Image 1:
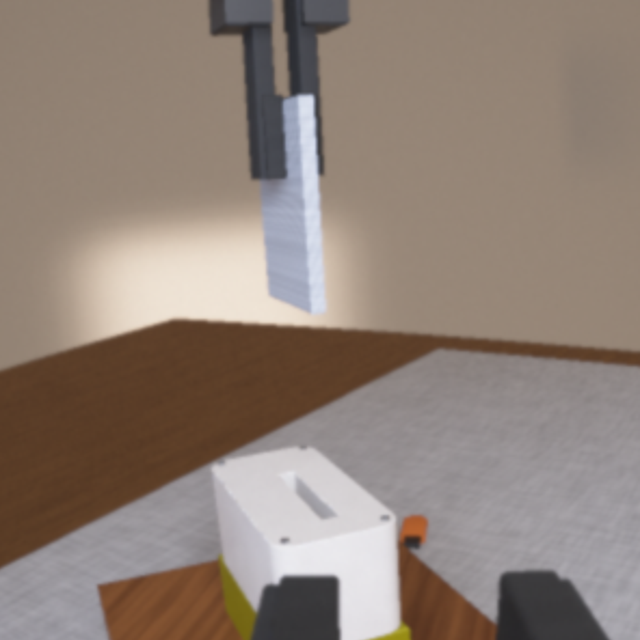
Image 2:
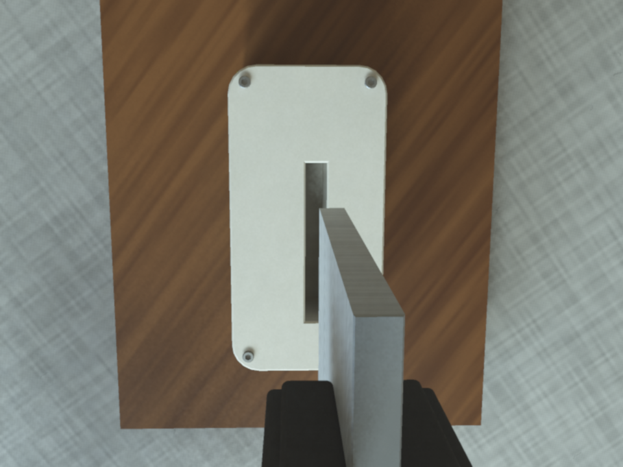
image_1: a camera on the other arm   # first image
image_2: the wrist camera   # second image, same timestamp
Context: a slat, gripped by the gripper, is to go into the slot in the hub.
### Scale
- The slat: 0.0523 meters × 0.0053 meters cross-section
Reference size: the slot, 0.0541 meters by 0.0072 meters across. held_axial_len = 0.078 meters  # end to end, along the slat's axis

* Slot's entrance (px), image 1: (307, 493)
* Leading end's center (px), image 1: (294, 304)
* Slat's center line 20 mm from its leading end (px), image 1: (291, 252)
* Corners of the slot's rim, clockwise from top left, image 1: (278, 474), (293, 471), (339, 515), (322, 519)
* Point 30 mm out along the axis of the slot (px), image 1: (301, 425)
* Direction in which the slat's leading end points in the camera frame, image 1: [0.05, 0.96, 0.28]
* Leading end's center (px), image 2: (330, 325)
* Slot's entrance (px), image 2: (315, 244)
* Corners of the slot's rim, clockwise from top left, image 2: (305, 162), (327, 162), (326, 321), (305, 322)
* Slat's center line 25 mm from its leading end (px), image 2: (339, 367)
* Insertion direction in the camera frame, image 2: [-0.03, -0.18, 0.98]
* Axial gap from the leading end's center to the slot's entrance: 80.2 mm
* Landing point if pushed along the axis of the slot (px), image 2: (316, 251)
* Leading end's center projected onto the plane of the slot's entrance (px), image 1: (309, 495)

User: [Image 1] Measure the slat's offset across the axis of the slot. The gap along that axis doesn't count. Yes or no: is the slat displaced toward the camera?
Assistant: Yes

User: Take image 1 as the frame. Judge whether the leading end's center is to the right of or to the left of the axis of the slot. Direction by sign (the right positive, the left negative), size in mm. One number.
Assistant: +0.9
